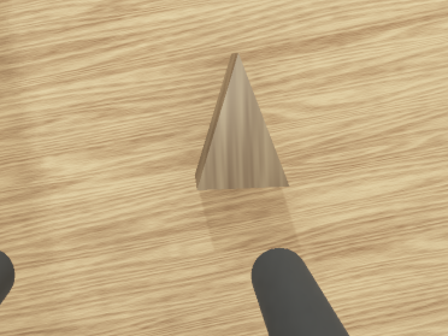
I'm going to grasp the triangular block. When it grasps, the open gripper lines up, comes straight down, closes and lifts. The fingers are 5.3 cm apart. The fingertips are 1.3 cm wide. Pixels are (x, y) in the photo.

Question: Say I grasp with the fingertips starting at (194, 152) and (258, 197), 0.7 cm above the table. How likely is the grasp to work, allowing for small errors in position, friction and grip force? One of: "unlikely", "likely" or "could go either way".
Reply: could go either way
